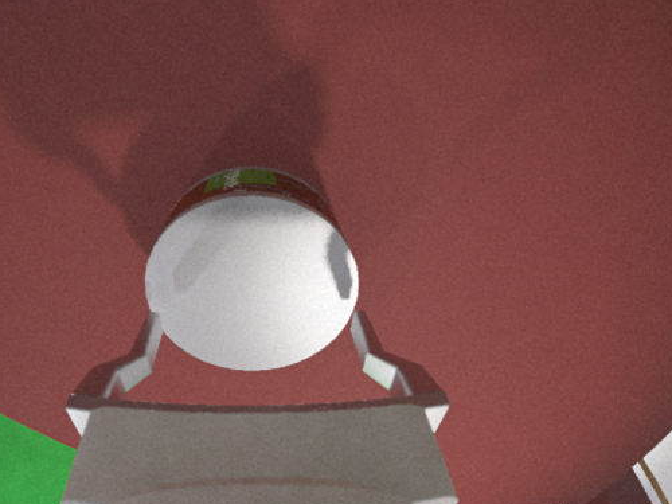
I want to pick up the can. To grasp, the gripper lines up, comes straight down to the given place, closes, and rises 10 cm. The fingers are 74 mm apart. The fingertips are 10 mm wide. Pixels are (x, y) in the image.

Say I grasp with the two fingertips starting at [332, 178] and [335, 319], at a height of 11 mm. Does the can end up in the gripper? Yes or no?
No
